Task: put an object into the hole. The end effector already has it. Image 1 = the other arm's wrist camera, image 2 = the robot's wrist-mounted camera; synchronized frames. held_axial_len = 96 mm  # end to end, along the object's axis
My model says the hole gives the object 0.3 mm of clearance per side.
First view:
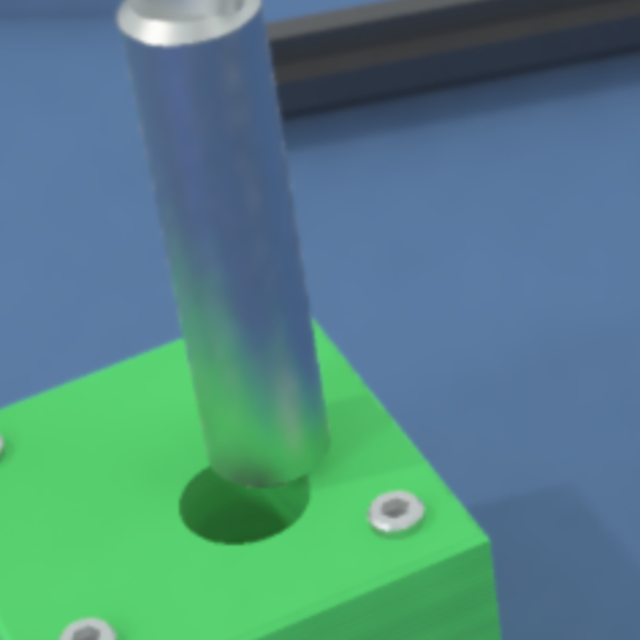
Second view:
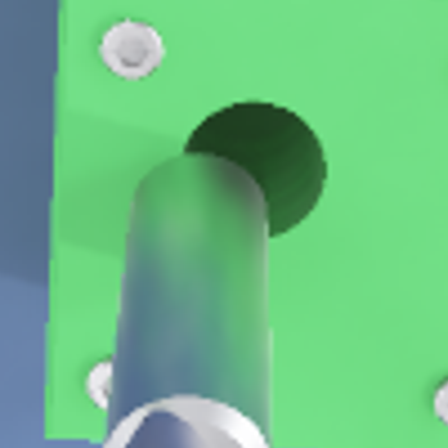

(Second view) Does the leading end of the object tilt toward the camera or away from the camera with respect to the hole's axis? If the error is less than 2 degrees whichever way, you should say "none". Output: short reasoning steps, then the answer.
If it were straight, the object would be seen about 21° from end-on
It's seen about 22° from end-on
Its back end leans 22 - 21 = 1° away from the camera, so its leading end points toward the camera
So: none
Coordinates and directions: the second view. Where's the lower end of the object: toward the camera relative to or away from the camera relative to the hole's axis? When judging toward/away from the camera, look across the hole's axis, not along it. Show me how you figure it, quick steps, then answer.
The second view: leading end at (198, 213), hole at (252, 171)
The first view: leading end at (270, 455), hole at (244, 498)
Let g be the gap along the axis, d the offset away from the second view's camera, and s the offset to the right in the second view
s ≈ -4.2 mm
In the second view it looks 2.8 mm out along the axis: 0.34 g + 0.94 d + 0.03 s = 2.8
In the first view it looks 3.1 mm out along the axis: 0.75 g + 0.62 d - 0.24 s = 3.1
Solving: g = 0.3 mm, d = 3.0 mm
So: away
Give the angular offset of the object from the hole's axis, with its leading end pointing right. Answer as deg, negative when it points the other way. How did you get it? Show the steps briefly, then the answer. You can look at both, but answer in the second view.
Leading end at (198, 213)
30 mm back along its center line: (190, 387)
If it were straight, that would be at (200, 377)
The difference has a component of 10.6 px left
At about 15.47 px/mm, that's 10.6 / 15.47 = 0.7 mm
Its back end leans asin(0.7 / 30) = 1° that way, so its leading end points right
So: +1
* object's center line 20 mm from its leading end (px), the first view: (234, 258)
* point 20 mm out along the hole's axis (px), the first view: (204, 306)
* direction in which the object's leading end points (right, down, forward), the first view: [0.12, 0.74, 0.66]
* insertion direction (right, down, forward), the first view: [0.13, 0.72, 0.69]
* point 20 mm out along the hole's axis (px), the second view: (260, 270)
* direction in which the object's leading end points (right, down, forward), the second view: [0.04, -0.38, 0.92]
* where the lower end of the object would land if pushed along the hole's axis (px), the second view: (198, 211)
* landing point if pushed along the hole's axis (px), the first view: (271, 457)
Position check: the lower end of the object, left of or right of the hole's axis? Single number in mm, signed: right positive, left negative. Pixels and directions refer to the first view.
+2.8
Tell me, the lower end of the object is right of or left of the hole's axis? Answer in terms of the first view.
right
